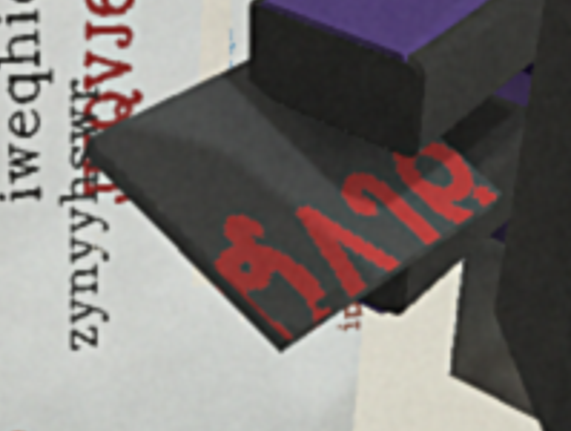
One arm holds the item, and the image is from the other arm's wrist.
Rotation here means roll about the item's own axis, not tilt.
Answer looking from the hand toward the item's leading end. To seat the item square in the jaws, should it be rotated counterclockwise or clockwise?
clockwise
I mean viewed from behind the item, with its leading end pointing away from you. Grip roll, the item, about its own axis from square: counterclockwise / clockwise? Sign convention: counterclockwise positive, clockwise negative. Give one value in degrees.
22
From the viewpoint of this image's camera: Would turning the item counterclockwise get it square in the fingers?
yes
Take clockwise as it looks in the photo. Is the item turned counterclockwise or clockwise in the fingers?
clockwise
